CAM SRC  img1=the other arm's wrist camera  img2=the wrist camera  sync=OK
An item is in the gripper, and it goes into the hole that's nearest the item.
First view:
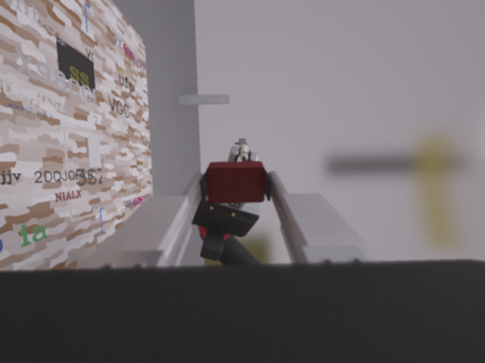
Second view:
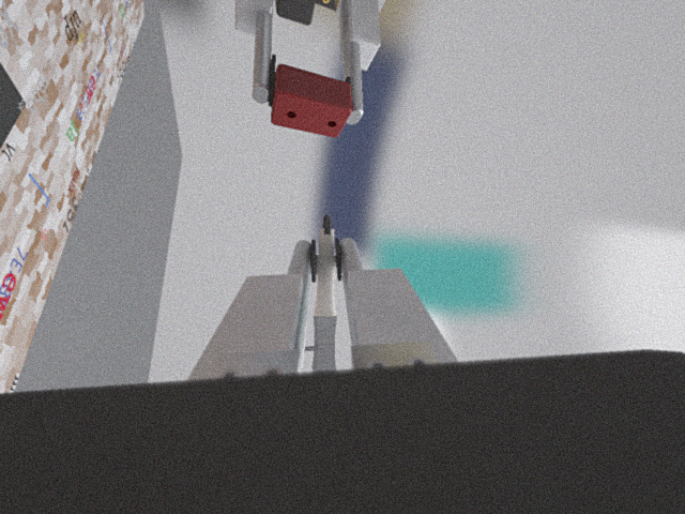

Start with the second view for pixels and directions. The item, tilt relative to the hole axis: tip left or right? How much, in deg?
2.0° right

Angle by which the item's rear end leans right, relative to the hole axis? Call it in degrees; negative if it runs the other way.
-2.0

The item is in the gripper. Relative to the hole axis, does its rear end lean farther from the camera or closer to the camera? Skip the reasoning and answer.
Farther

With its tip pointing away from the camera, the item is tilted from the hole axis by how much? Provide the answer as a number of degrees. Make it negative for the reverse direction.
-5.5

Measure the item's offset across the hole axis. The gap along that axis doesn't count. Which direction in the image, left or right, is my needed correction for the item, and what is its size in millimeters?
Right, 4 mm

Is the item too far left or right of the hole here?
left

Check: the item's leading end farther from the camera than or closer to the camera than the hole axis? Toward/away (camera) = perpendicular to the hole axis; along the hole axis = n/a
Closer

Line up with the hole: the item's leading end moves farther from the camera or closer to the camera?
Farther

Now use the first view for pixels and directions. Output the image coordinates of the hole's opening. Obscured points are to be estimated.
(252, 176)

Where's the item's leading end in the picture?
(244, 161)

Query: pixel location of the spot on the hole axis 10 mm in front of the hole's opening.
(252, 172)

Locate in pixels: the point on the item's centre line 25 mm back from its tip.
(243, 153)

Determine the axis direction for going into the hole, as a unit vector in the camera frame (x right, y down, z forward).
[0.02, 0.35, -0.94]

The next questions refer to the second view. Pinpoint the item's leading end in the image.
(327, 215)

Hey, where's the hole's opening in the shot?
(331, 124)

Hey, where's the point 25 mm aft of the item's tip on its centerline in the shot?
(326, 263)

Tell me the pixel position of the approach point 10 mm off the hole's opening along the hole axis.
(332, 139)

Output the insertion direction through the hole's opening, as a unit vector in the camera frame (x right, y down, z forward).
[-0.02, -0.98, 0.20]

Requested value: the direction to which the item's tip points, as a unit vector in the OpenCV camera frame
[0.01, -0.99, 0.11]

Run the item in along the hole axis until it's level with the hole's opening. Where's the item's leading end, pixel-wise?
(325, 118)

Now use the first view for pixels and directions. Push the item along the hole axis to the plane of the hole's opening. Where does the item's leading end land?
(246, 180)

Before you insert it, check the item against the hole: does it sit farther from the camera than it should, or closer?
Farther

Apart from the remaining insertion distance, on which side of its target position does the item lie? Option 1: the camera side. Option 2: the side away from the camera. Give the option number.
2
